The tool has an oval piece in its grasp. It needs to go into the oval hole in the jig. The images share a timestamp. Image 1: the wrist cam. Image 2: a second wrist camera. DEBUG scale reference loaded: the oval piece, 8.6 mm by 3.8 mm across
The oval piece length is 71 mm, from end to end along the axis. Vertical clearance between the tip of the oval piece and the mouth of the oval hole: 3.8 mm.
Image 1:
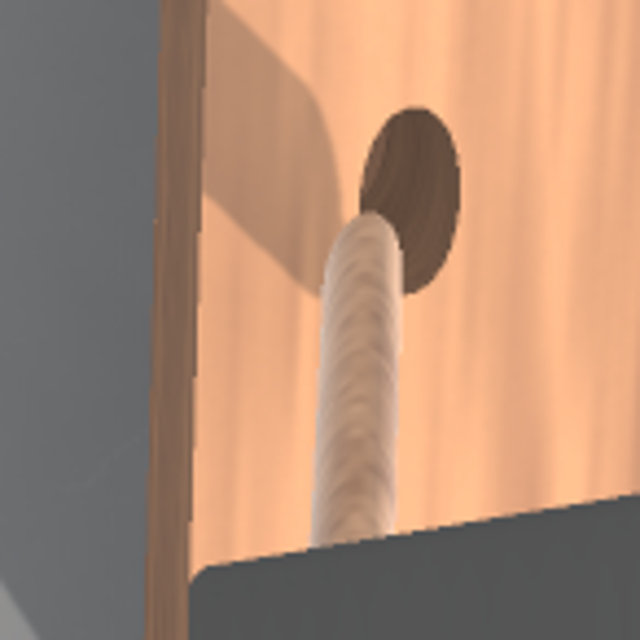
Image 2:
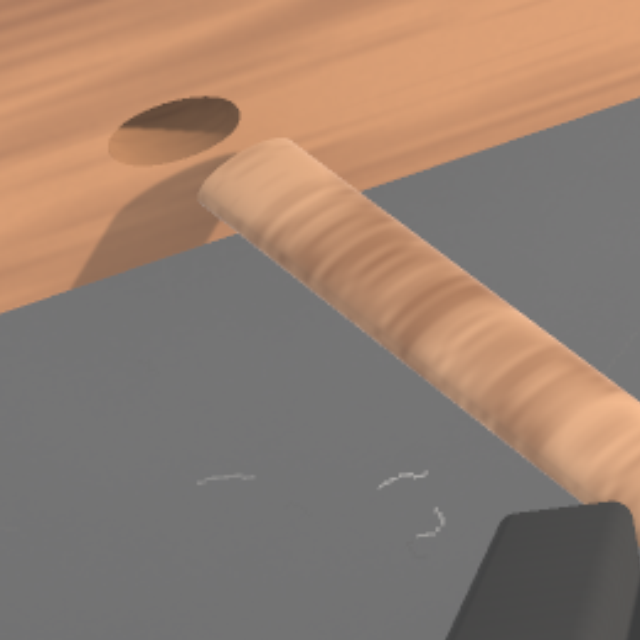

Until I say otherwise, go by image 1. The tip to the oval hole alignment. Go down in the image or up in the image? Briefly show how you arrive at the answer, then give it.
Tip at (362,284), oval hole at (409,201)
Gap along the axis ≈ 3.8 mm
Pushed straight in, it lands at (352,272)
Its miss has a component of 72.9 px down in the image
Scale that way ≈ 19.35 px/mm
Offset = 72.9 / 19.35 = 3.8 mm
So: up
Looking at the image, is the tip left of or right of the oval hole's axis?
left
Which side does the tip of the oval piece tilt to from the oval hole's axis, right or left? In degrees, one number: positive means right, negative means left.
5
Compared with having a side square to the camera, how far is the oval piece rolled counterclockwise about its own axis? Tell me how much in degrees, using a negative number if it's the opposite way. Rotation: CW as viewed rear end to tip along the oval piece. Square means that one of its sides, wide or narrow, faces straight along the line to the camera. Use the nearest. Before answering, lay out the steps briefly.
Across its tip, its midline runs from (323,284) to (400,285)
Square to the camera, that would run from (323,285) to (401,283)
So it's rolled about 3° clockwise
So: -3
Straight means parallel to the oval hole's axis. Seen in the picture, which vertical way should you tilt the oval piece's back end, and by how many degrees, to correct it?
Up, 21°
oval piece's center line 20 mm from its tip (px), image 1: (353,503)
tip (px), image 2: (245,171)
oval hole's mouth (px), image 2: (174,131)
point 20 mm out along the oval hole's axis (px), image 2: (245,284)
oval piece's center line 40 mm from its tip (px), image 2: (614,453)
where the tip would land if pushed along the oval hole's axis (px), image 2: (232,144)
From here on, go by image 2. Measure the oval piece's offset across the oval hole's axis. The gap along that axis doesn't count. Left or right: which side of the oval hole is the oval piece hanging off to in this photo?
right
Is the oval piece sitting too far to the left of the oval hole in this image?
No
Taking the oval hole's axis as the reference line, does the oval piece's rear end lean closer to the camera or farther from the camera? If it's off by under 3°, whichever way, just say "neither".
farther
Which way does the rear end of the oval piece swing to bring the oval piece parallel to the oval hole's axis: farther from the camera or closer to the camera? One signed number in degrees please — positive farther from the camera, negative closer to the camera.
-8
